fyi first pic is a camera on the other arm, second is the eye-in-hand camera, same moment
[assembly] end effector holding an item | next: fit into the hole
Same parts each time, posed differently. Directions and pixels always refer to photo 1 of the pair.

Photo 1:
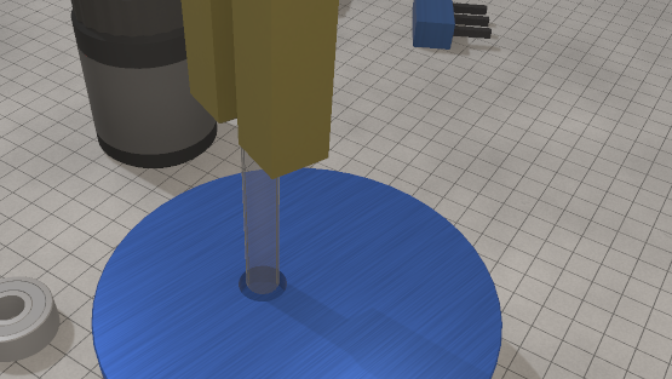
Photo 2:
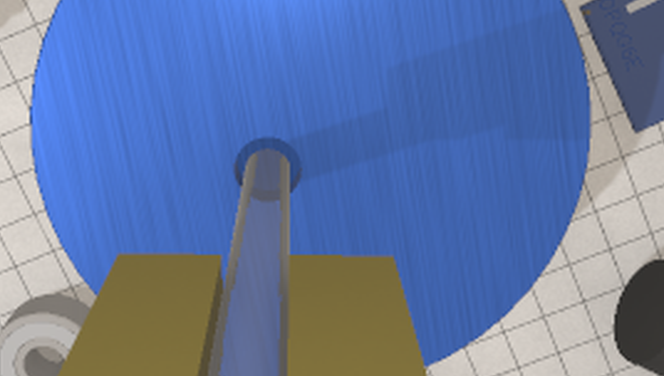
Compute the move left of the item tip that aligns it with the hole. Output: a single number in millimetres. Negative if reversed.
0.0
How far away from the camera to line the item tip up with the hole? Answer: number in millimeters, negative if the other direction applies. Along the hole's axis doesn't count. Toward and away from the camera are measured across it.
0.0

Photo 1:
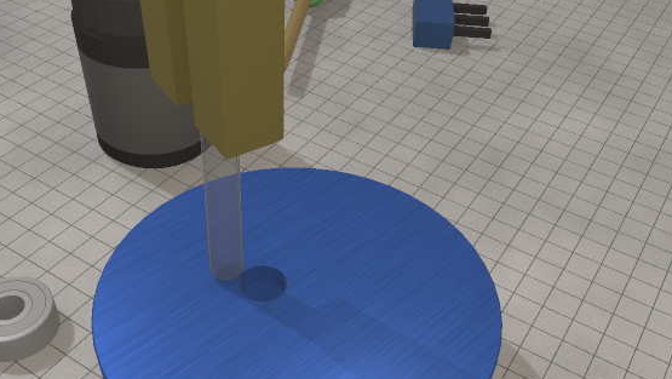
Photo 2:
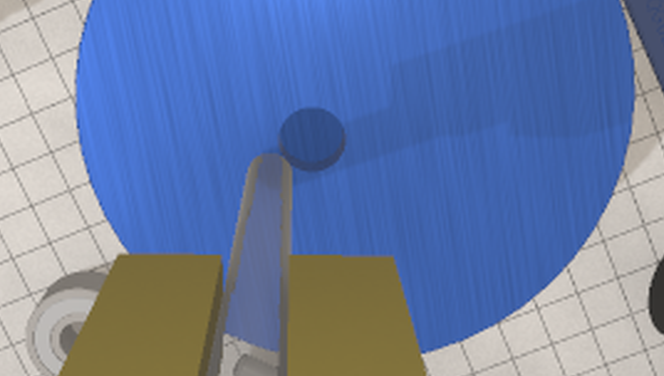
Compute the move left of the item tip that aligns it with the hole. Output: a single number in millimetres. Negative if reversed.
-8.9
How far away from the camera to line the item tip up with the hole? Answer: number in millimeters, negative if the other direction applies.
-3.9

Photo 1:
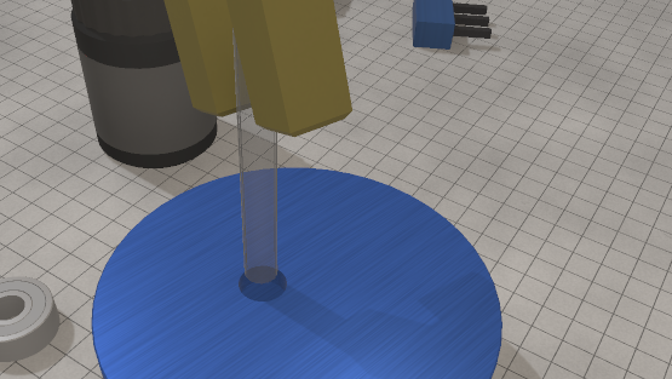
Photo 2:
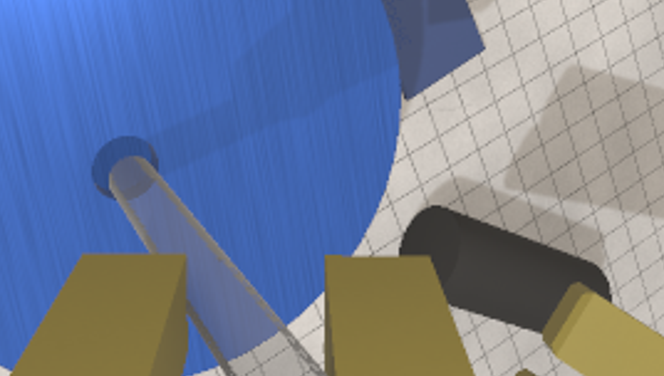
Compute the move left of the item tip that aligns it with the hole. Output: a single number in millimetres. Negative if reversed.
-0.4
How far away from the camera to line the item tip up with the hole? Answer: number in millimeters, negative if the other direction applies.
+0.2

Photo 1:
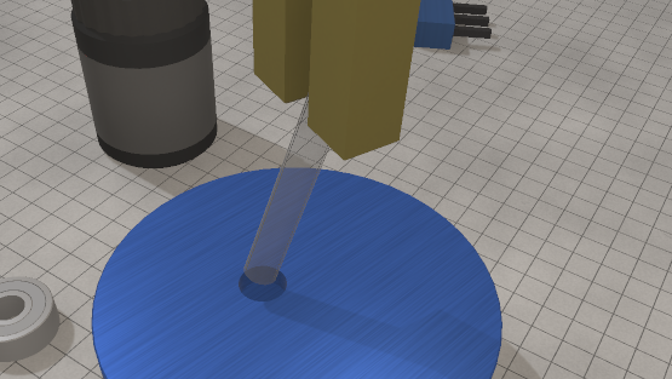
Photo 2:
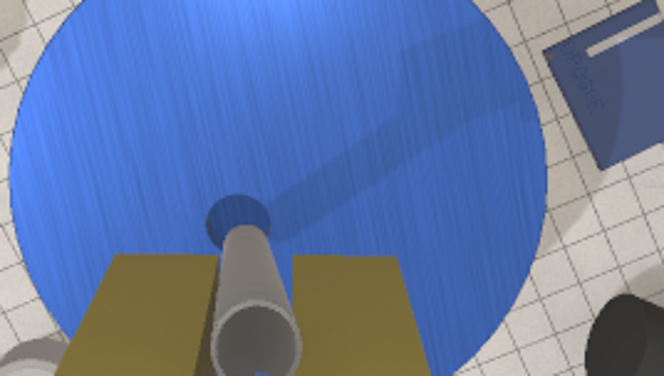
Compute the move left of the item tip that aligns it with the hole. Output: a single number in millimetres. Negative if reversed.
-0.6
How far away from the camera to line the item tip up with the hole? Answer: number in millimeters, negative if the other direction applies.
+2.4

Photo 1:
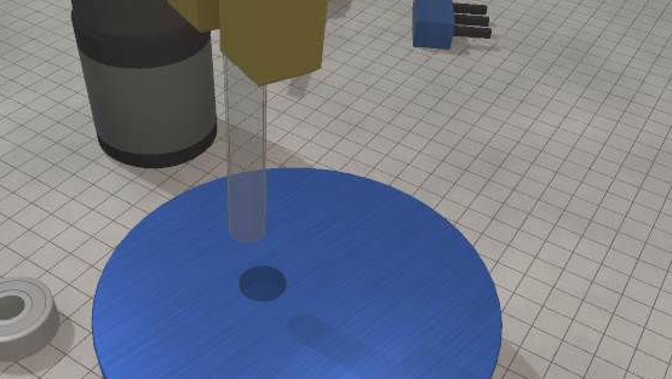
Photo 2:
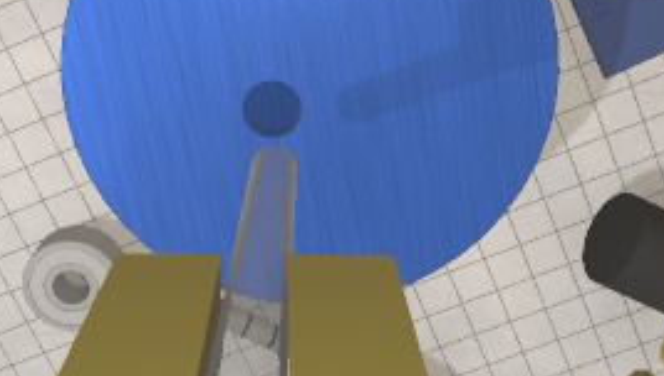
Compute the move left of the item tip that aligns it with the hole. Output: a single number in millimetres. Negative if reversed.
-3.3
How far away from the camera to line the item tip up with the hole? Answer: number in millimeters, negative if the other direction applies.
+2.9

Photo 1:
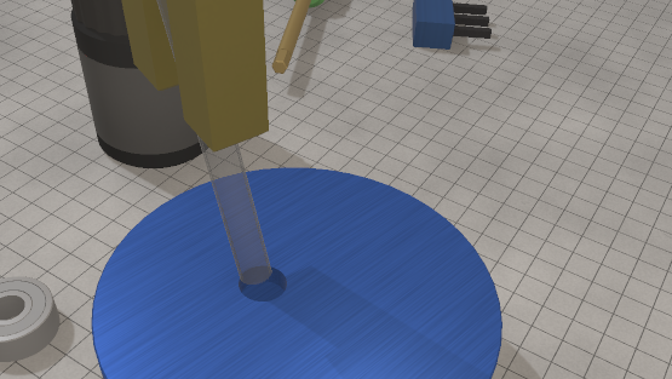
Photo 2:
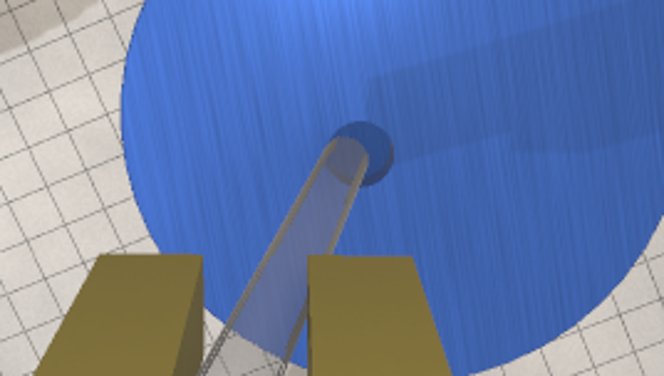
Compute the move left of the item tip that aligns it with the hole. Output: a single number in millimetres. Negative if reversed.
-1.7
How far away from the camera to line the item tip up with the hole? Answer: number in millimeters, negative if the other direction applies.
-2.1
